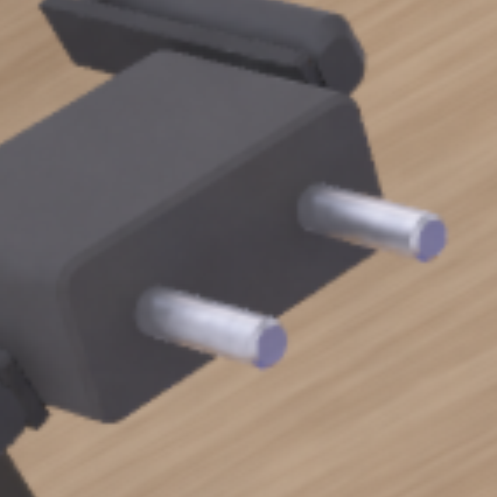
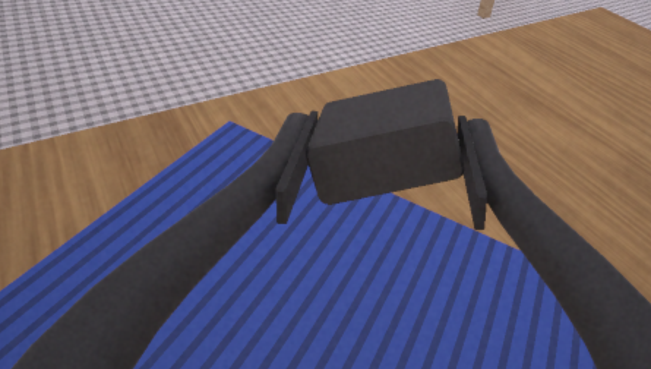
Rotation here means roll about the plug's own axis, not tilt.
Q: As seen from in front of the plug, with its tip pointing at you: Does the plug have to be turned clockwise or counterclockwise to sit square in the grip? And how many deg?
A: counterclockwise, 14.9°

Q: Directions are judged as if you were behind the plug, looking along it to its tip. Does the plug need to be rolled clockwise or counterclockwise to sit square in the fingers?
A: clockwise

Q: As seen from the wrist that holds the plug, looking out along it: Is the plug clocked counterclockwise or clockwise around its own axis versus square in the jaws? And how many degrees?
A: counterclockwise, 14.9°

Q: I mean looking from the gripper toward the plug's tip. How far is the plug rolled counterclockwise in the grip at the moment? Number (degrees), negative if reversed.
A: 14.9
